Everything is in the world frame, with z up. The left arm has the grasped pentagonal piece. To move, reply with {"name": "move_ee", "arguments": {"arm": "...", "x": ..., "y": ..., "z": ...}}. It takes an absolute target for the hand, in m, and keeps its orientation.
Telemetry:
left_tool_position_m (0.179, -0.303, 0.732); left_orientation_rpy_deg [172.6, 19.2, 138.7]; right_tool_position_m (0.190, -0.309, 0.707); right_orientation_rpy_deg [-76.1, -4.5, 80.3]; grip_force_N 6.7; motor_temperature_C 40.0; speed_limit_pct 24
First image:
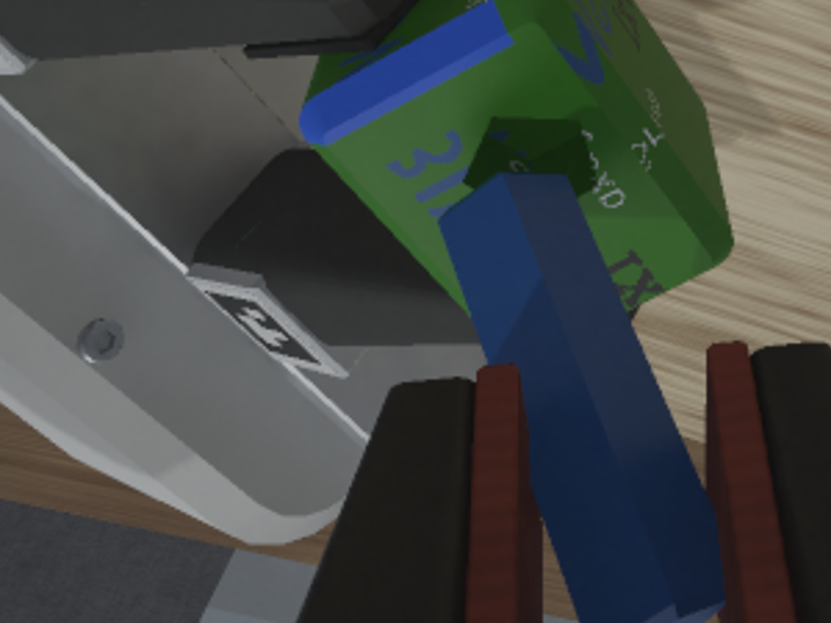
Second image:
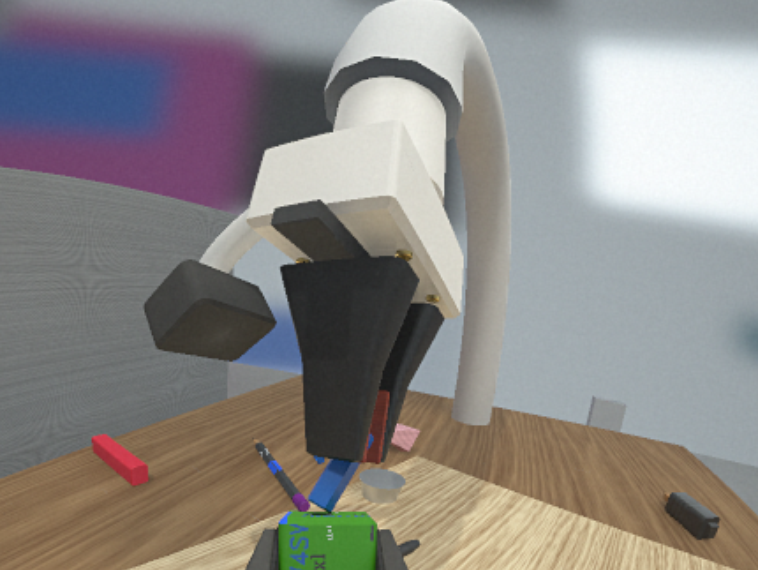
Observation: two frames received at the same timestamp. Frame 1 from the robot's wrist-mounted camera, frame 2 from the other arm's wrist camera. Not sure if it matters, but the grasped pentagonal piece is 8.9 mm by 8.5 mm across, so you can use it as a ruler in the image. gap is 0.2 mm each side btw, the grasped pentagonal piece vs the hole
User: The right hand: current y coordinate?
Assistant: -0.309 m
